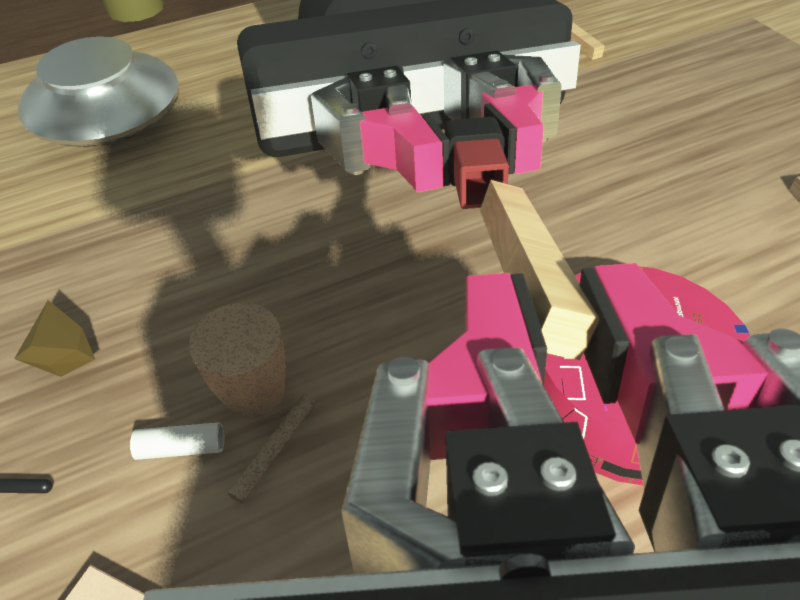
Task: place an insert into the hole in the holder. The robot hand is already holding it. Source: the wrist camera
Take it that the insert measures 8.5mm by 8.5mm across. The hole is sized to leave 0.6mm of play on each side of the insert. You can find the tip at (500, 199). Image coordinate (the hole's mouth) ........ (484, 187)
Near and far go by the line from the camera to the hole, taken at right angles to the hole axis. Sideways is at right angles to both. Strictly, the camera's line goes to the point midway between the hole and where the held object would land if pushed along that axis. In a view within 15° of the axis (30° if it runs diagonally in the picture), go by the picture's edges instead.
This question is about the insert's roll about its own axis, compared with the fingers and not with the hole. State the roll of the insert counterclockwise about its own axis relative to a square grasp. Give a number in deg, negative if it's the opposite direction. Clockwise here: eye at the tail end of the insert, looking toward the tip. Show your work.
Across its tip, its midline runs from (485, 195) to (516, 203)
Square in the fingers, that would run from (484, 200) to (517, 198)
So it's rolled about 19° clockwise
Final answer: -19
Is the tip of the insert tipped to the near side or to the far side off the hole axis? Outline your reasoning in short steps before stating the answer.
If it were straight, the insert would be seen about 31° from end-on
It's seen about 22° from end-on
Its tail end leans 31 - 22 = 9° to the near side, so its tip points to the far side
Final answer: far side
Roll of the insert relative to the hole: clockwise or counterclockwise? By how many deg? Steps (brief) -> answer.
Across its tip, its midline runs from (485, 195) to (516, 203)
Matched to the hole, that would run from (484, 200) to (517, 198)
So it's rolled about 19° clockwise
Final answer: 19° clockwise
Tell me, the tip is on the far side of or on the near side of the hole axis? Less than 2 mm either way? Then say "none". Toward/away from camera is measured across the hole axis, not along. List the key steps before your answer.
Tip at (500, 199), hole at (484, 187)
Gap along the axis ≈ 3.1 mm
Pushed straight in, it lands at (498, 193)
Its miss has a component of 10.5 px to the far side
Scale that way ≈ 3.33 px/mm
Offset = 10.5 / 3.33 = 3.2 mm
Final answer: far side
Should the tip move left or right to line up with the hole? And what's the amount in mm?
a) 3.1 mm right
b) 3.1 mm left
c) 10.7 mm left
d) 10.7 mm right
b
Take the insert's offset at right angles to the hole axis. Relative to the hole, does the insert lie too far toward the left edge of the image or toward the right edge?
It lies too far toward the right edge.
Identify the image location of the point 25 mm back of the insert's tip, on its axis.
(518, 236)
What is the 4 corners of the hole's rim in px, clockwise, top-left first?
(465, 172), (503, 169), (502, 202), (465, 205)
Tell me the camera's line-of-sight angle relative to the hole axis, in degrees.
30
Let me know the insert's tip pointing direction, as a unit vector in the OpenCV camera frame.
[-0.02, -0.47, 0.88]
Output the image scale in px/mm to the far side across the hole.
3.4
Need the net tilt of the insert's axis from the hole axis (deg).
10
